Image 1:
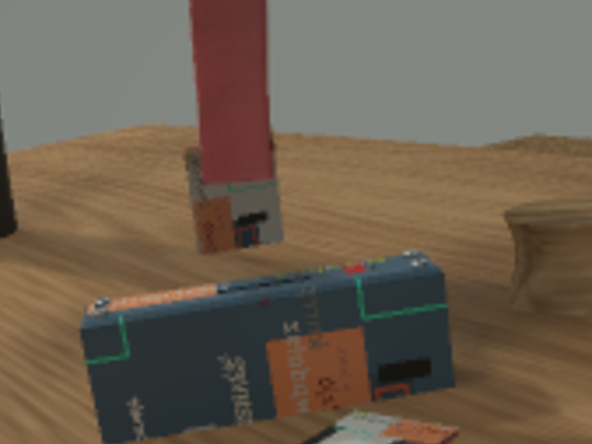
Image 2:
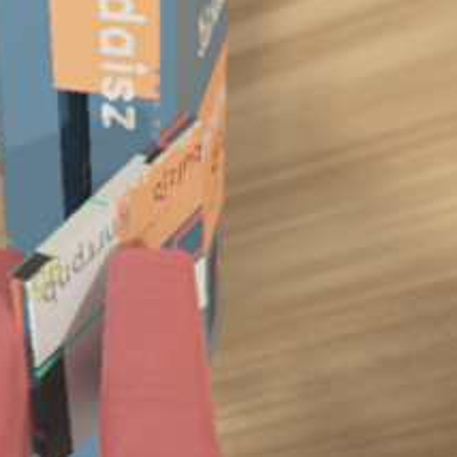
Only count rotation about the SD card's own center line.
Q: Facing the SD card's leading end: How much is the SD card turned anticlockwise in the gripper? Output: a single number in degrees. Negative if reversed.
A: -2
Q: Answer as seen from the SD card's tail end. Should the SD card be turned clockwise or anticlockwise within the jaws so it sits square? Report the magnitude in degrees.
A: clockwise, 2°
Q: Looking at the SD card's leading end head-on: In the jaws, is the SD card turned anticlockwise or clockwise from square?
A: clockwise
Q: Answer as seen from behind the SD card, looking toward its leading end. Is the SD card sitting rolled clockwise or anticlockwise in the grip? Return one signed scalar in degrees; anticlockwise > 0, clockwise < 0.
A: 2
